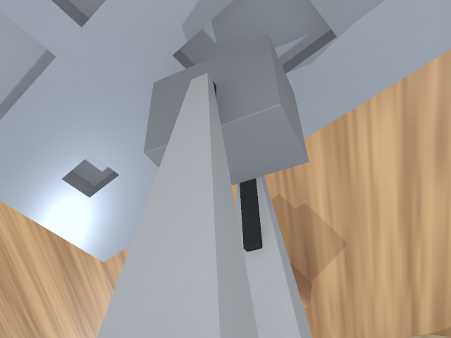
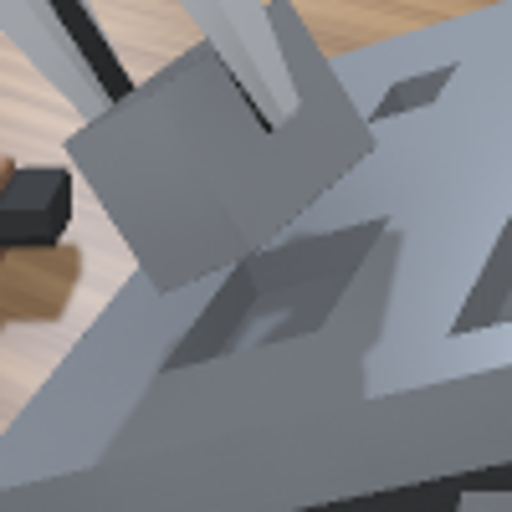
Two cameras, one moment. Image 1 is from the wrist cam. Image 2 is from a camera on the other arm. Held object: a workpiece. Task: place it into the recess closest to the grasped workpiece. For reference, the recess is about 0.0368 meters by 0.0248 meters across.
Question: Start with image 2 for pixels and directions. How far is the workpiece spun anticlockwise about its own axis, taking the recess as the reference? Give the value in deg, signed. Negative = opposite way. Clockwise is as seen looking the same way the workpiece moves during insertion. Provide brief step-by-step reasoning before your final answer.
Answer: Across its leading end, its midline runs from (224, 240) to (318, 197)
Matched to the recess, that would run from (214, 249) to (328, 188)
So it's rolled about 17° clockwise
So: -17

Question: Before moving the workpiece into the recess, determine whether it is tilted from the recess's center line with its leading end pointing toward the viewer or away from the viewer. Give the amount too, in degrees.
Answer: Toward, 8°

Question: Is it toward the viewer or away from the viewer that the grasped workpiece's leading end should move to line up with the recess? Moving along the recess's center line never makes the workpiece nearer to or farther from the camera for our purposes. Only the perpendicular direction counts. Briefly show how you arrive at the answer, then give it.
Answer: Image 2: leading end at (270, 219), recess at (278, 291)
Image 1: leading end at (225, 87), recess at (252, 46)
Let g be the gap along the axis, d the offset away from image 2's camera, and s the offset to the right in image 2
s ≈ 3.1 mm
In image 2 it looks 9.8 mm out along the axis: 0.95 g + 0.31 d = 9.8
In image 1 it looks 10.7 mm out along the axis: 0.4 g + 0.84 d - 0.37 s = 10.7
Solving: g = 6.8 mm, d = 10.9 mm
So: Toward

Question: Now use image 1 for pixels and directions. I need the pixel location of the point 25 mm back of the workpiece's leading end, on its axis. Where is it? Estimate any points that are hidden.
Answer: (228, 157)

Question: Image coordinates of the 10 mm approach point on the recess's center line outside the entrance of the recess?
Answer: (252, 62)

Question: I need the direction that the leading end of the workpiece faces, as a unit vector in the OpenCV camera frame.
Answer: [-0.02, -0.77, 0.64]

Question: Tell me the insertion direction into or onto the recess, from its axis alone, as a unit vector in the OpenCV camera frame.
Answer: [0.06, -0.64, 0.77]

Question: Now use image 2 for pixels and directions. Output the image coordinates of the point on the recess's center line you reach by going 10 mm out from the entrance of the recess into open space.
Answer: (249, 228)

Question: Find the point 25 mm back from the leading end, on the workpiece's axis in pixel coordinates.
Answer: (175, 69)

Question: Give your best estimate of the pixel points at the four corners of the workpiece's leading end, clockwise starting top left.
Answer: (160, 295), (284, 189), (378, 145), (254, 253)

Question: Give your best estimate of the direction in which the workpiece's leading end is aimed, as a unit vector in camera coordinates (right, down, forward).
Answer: [0.53, 0.82, 0.22]

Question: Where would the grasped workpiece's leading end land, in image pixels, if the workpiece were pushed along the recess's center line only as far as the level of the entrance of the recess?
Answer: (288, 261)

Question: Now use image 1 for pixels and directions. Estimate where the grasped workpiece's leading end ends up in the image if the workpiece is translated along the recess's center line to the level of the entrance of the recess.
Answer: (226, 75)
